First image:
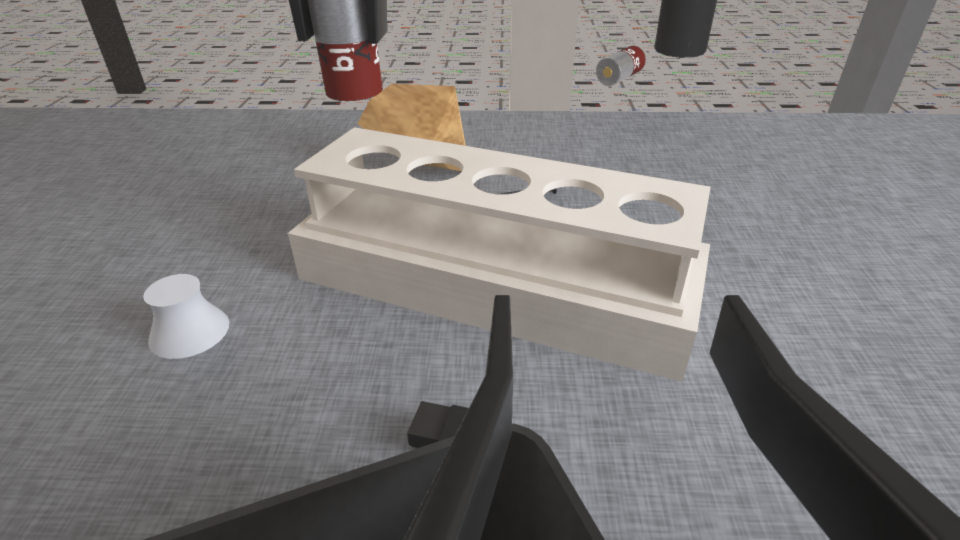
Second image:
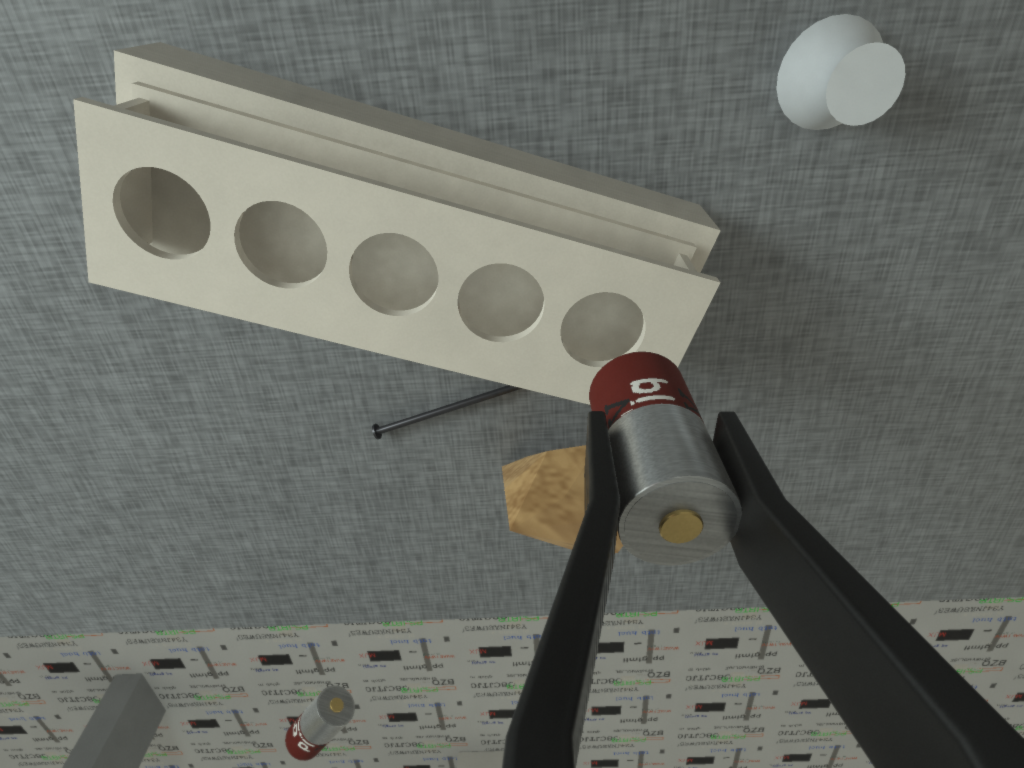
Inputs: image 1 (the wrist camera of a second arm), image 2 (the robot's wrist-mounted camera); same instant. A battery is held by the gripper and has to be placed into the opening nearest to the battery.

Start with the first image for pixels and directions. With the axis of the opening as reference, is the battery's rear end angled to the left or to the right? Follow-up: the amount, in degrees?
Left, 1°
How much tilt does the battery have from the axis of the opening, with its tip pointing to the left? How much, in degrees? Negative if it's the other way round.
-1
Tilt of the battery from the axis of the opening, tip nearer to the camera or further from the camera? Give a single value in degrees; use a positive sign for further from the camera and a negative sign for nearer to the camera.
-1
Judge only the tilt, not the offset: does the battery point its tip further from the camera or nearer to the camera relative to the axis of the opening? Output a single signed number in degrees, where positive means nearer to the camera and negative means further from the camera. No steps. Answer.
1
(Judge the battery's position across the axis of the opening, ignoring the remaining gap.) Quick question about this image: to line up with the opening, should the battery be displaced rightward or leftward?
It should be displaced rightward.
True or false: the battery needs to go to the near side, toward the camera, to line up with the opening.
True
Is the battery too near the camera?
No
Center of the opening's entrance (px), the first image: (373, 156)
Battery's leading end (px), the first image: (354, 91)
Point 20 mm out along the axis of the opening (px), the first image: (368, 117)
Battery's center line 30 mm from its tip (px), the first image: (343, 22)
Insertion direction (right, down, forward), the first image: [0.01, 0.80, 0.60]
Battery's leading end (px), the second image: (636, 391)
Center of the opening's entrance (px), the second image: (602, 331)
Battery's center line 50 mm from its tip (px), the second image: (680, 524)
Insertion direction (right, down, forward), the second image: [0.00, -0.54, 0.84]
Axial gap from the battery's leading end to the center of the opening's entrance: 31 mm
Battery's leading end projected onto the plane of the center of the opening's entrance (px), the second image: (620, 337)
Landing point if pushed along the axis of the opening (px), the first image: (363, 154)
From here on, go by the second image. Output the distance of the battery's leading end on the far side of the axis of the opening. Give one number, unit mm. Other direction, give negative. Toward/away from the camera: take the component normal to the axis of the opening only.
4
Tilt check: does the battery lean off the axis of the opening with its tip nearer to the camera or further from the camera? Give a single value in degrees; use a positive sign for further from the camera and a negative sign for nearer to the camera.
-1
